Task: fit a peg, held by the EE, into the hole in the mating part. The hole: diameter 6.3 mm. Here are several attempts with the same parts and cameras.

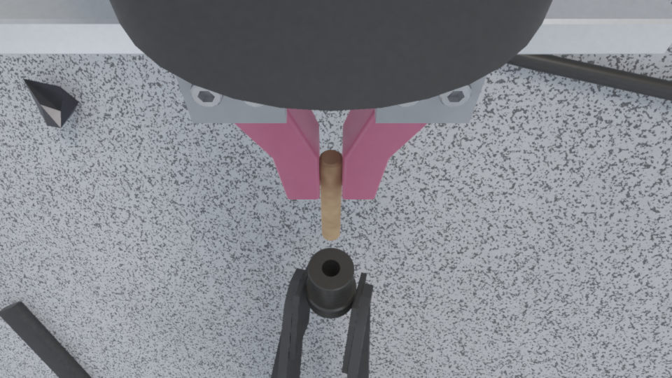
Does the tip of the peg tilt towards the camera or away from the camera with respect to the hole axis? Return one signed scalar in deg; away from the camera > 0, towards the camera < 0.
0

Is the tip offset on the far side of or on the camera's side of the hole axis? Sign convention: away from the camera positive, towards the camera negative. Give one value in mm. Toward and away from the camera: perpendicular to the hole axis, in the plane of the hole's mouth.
0

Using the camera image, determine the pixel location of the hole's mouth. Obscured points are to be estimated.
(331, 268)

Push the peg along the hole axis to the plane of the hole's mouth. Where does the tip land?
(331, 268)

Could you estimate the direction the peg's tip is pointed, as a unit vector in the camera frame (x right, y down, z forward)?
[0.00, 0.58, 0.81]

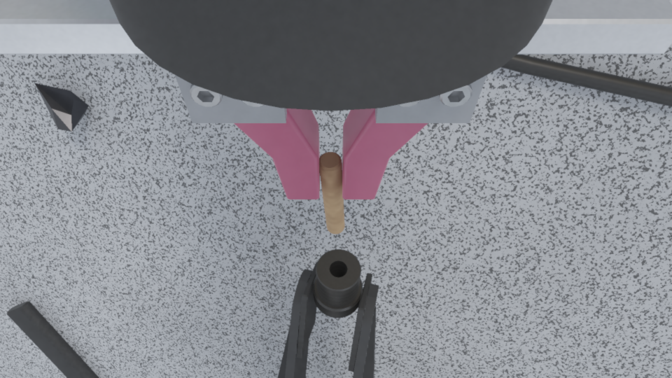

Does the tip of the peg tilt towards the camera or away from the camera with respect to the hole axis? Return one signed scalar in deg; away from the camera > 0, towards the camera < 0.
5

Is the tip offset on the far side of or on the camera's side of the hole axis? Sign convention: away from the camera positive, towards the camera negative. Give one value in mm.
1

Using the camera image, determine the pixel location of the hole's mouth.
(338, 269)

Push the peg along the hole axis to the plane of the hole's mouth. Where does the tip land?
(335, 267)

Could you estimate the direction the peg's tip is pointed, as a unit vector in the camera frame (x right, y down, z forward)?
[0.05, 0.51, 0.86]

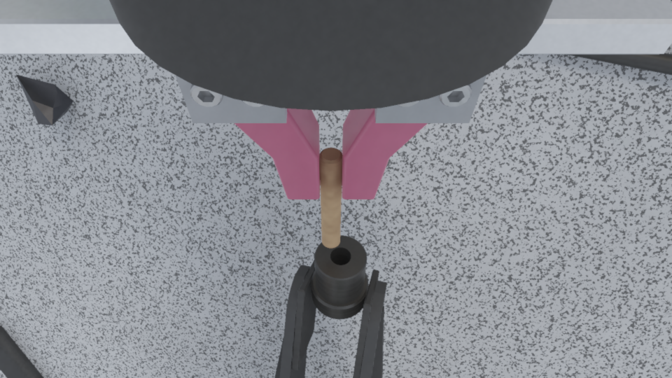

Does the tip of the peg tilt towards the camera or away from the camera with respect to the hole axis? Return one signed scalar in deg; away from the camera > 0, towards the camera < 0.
0

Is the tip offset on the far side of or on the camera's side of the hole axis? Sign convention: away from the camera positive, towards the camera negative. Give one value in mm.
1

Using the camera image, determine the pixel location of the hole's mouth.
(340, 256)

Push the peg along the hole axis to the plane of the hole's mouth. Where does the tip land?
(330, 253)

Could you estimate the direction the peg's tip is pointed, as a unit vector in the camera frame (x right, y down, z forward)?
[0.00, 0.66, 0.75]
